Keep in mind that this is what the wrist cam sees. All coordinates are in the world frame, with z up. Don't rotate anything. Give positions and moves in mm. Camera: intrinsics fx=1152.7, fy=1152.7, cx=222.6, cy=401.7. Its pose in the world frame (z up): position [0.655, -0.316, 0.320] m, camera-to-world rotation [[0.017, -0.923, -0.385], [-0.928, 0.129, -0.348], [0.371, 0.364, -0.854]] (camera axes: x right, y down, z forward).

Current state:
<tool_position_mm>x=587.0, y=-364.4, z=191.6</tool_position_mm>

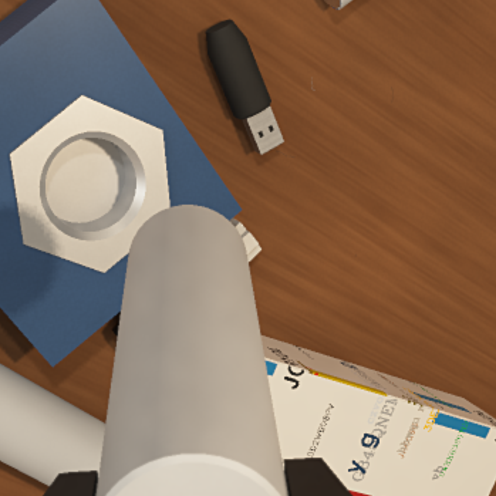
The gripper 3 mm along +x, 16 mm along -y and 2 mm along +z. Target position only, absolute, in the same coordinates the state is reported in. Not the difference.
x=590.0, y=-380.4, z=193.6
